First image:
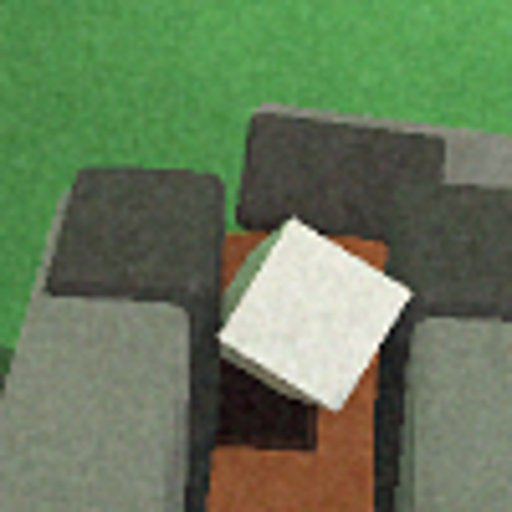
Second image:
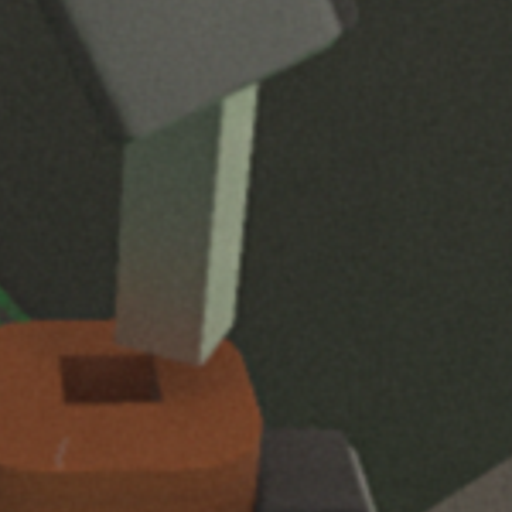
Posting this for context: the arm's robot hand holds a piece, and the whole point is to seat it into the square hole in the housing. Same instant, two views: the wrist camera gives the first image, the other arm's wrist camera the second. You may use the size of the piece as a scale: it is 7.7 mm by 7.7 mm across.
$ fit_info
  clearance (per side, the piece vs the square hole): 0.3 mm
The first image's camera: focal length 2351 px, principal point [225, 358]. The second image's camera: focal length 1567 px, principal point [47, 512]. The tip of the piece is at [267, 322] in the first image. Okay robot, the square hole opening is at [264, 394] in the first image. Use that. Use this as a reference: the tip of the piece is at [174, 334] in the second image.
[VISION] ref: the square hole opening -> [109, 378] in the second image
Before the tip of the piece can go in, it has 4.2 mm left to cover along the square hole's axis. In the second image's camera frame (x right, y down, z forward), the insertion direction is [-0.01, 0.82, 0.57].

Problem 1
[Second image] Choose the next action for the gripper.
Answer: Swing the piece's rear end 2 deg further from the camera, pivoting on its tip. Roll it 29 deg anticlockwise, as seen from its rear end. Shift the piece 0.53 cm to the left and 0.08 cm nearer to the camera. Then guide it straight in.
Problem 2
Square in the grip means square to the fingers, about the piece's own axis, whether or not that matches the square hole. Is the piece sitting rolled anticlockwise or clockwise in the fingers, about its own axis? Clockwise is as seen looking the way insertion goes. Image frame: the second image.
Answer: clockwise
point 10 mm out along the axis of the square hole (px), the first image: [267, 397]
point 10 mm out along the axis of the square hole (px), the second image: [113, 273]
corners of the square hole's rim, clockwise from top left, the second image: [58, 355], [152, 353], [163, 402], [64, 404]
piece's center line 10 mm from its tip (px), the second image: [182, 227]
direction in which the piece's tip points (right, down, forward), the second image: [-0.02, 0.80, 0.60]
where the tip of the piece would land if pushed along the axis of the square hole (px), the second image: [171, 376]
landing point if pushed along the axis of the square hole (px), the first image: [266, 323]
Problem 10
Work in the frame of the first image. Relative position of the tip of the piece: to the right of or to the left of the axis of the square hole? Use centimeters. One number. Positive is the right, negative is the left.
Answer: +0.02
